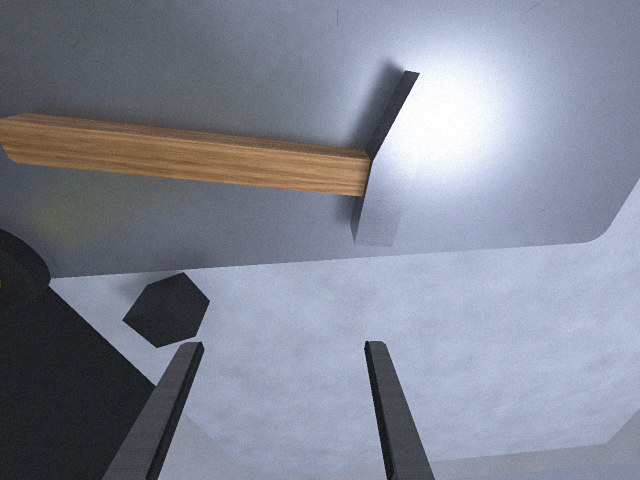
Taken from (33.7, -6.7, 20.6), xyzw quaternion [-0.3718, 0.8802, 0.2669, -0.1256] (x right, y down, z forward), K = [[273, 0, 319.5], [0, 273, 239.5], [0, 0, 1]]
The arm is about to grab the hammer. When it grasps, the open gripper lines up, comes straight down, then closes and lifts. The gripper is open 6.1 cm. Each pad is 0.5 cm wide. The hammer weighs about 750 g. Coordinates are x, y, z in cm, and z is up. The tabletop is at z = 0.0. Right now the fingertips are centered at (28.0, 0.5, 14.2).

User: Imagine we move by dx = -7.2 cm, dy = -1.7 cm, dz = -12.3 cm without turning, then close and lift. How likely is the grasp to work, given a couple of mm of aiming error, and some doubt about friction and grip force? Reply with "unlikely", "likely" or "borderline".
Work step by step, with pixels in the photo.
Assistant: Open fingertips: (338, 243) and (410, 244)
Their height above the table: 1.9 cm
Way in: clear.
Between the pads: nothing. They close 0.2 cm to the side of it.
Answer: unlikely

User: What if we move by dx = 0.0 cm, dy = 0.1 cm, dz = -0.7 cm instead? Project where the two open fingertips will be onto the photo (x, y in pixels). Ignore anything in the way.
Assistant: (208, 329) and (360, 329)

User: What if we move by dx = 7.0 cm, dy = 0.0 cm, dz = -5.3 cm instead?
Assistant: (102, 167) and (245, 169)

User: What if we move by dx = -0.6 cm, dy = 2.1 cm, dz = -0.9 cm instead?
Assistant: (195, 353) and (333, 352)

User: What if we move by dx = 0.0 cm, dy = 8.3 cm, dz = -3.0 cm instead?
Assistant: (140, 362) and (246, 361)

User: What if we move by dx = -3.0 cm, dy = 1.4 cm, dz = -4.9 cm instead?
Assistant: (262, 304) and (365, 304)

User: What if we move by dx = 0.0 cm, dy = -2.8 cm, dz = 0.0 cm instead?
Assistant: (250, 309) and (428, 309)

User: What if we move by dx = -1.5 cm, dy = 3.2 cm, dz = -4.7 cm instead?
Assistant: (220, 309) and (324, 309)

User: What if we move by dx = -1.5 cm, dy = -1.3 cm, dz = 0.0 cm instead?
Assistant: (257, 346) and (415, 345)
